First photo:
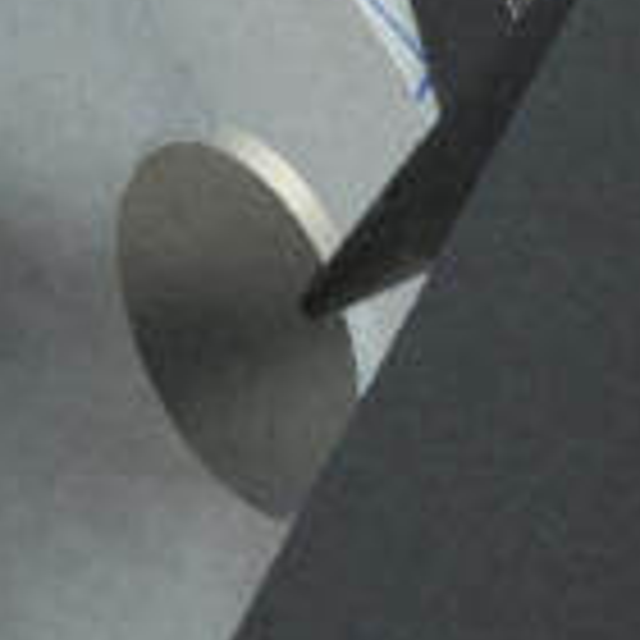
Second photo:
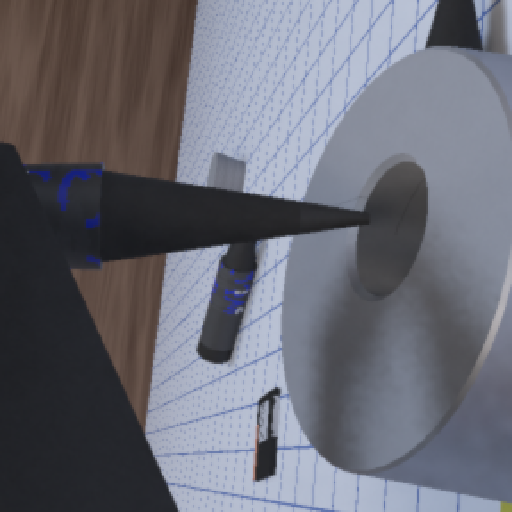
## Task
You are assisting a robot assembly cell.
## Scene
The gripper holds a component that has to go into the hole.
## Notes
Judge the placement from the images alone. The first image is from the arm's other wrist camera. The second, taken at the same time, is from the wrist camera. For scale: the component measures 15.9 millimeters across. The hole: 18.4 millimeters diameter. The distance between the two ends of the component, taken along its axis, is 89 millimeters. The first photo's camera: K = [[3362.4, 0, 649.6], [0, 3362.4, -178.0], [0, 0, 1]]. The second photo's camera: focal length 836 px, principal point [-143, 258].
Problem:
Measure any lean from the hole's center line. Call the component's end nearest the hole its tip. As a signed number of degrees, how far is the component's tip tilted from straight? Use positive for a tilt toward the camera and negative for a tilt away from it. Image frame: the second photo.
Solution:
+13°
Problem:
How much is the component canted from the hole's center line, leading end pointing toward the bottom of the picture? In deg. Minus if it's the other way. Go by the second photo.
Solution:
-10
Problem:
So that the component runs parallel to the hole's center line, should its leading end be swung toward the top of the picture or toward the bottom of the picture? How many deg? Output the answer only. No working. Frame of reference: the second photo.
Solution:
10° down
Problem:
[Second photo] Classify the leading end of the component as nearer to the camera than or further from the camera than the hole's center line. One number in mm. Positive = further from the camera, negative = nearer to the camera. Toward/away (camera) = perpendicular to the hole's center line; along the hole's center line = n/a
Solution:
-0.6
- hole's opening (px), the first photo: [257, 318]
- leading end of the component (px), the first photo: [312, 307]
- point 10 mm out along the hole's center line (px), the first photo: [429, 244]
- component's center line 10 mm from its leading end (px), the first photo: [444, 201]
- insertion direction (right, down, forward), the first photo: [-0.83, 0.40, 0.39]
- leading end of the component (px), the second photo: [369, 218]
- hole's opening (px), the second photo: [383, 228]
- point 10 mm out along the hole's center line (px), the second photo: [306, 215]
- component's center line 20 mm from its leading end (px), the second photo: [207, 217]
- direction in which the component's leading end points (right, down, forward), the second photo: [0.94, 0.02, -0.34]
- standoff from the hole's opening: 2.4 mm
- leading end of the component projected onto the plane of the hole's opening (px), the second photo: [387, 221]
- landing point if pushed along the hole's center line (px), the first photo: [272, 324]
